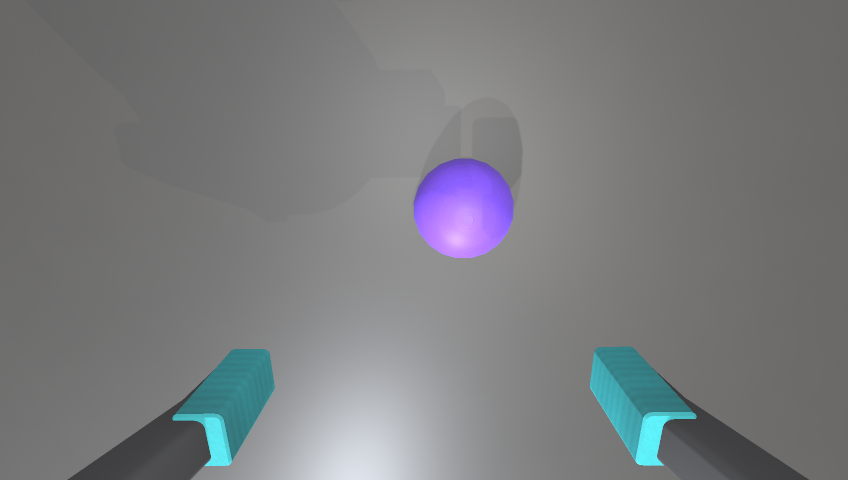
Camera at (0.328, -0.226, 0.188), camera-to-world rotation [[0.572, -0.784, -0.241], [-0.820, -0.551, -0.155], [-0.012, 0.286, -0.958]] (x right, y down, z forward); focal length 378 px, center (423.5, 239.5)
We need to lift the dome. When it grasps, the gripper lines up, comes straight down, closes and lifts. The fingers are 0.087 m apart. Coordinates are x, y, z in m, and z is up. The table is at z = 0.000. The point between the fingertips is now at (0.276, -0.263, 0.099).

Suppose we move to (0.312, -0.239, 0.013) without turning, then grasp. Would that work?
No
